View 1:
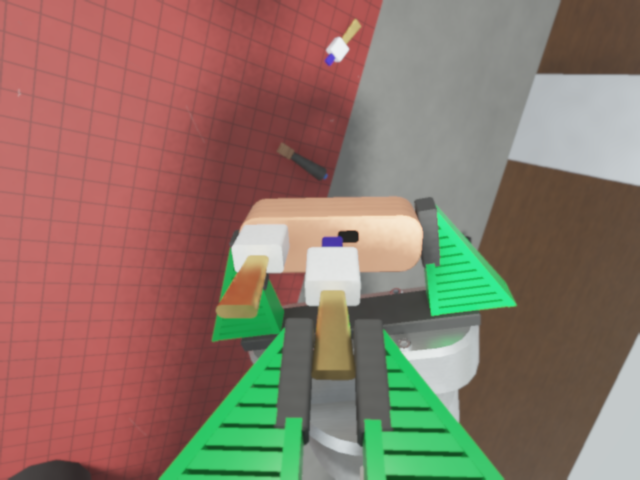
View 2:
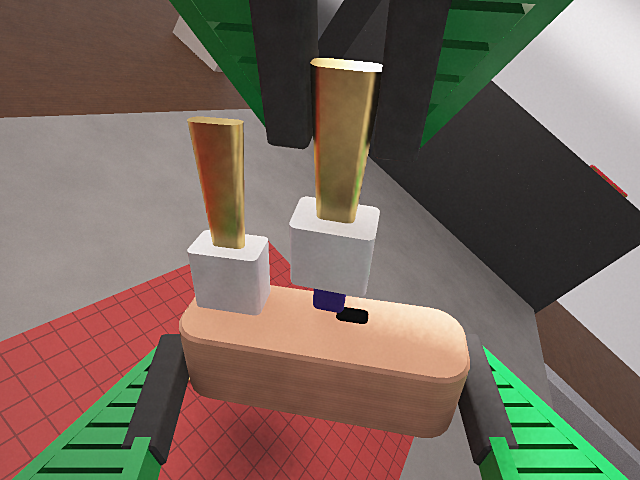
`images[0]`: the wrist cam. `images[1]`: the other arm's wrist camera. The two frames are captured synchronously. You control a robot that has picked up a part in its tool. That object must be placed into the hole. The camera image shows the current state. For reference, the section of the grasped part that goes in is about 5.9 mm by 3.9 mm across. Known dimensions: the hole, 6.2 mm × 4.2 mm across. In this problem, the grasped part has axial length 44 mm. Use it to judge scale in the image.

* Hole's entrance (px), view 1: (348, 236)
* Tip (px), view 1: (332, 241)
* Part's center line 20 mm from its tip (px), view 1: (332, 290)
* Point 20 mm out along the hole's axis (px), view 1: (348, 272)
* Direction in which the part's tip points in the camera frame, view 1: [0.02, -0.59, 0.81]
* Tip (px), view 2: (329, 303)
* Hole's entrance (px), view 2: (352, 315)
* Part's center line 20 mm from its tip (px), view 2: (335, 222)
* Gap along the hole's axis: 2 mm
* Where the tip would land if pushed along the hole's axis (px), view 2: (328, 312)
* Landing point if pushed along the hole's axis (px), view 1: (332, 237)
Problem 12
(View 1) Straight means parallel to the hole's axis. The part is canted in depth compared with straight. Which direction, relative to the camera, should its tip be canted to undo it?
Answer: Away from the camera
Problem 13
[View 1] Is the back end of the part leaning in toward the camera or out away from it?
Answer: away
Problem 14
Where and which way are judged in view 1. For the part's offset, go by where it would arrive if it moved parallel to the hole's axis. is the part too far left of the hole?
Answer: yes
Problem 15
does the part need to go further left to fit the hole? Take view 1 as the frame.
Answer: no
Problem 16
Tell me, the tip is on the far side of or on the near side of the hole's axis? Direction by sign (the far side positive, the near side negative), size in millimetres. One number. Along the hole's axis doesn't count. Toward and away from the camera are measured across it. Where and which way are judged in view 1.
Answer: 1
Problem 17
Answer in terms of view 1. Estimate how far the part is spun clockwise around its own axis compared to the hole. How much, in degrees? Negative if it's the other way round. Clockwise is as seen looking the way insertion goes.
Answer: 1.7
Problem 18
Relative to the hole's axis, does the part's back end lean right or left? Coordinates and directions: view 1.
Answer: Right
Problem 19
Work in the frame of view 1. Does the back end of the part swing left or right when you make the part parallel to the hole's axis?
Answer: Left
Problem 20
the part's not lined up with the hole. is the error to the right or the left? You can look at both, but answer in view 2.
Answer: to the left
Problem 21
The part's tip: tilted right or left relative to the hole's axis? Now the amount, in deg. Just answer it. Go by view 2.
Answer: Left, 1.1°
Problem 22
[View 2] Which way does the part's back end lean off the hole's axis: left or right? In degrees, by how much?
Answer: Right, 1.1°
